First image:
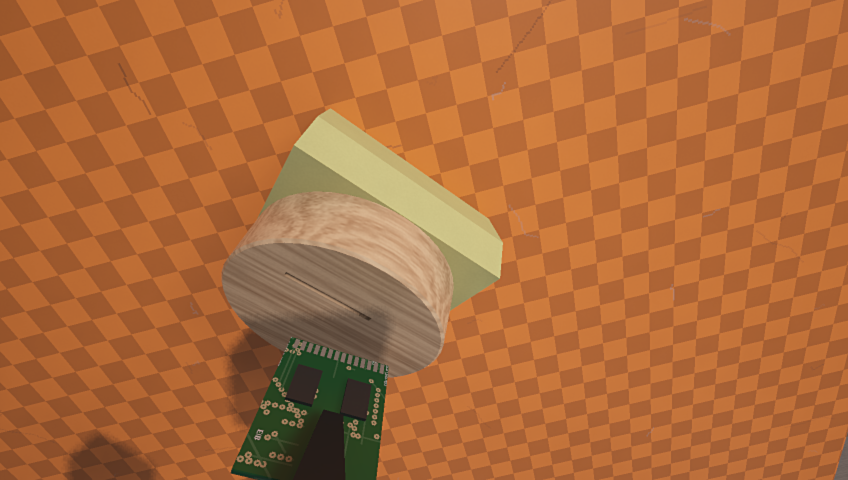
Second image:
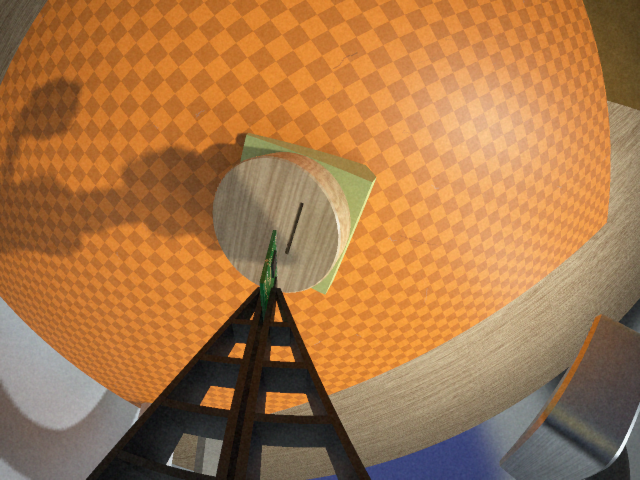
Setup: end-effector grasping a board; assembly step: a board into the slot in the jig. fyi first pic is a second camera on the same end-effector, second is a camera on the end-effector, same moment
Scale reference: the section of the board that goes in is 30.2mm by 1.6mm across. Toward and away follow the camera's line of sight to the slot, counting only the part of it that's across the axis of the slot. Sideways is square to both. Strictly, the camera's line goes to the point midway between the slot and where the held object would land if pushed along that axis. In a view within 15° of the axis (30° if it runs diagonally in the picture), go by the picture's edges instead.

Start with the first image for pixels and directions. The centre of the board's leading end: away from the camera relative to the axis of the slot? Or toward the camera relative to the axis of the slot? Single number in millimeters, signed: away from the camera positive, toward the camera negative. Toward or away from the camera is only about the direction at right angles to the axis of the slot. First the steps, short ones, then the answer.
The first image: leading end at [340, 353], slot at [328, 297]
The second image: leading end at [275, 257], slot at [293, 229]
Let g be the gap along the axis, d the offset away from the first image's camera, and s the offset to the right in the first image
s ≈ 9.9 mm
In the first image it looks 13.7 mm out along the axis: 0.85 g + 0.52 d - 0.02 s = 13.7
In the second image it looks 4.6 mm across the axis (down is positive): -0.74 d + 0.67 s = 4.6
Solving: g = 14.7 mm, d = 2.7 mm
Answer: 2.7

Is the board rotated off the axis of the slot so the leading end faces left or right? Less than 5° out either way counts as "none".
none

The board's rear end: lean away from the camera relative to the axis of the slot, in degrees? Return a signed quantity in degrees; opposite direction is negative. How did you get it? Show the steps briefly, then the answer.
If it were straight, the board would be seen about 65° from end-on
It's seen about 44° from end-on
Its rear end leans 65 - 44 = 21° toward the camera, so its leading end points away from the camera
Answer: -21

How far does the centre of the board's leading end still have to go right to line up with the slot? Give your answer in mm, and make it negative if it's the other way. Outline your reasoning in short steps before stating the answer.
Leading end at [340, 353], slot at [328, 297]
Gap along the axis ≈ 14.7 mm
Pushed straight in, it lands at [356, 312]
Its miss has a component of 31.0 px right
Scale that way ≈ 3.14 px/mm
Offset = 31.0 / 3.14 = 9.9 mm
Answer: -9.9

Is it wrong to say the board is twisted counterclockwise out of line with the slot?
No

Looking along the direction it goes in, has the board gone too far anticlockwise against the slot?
Yes
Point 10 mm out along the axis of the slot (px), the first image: [316, 323]
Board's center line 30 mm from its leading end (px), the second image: [267, 298]
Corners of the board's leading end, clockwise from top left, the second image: [273, 229], [276, 229], [277, 282], [274, 282]
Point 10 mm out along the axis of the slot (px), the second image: [285, 236]
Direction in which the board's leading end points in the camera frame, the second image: [-0.03, -0.48, 0.88]
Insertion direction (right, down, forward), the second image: [0.32, -0.37, 0.87]
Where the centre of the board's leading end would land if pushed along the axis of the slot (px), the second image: [288, 245]

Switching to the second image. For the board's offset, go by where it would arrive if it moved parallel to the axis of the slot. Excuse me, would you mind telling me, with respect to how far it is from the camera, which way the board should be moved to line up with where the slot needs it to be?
Nearer the camera

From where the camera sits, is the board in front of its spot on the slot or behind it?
behind
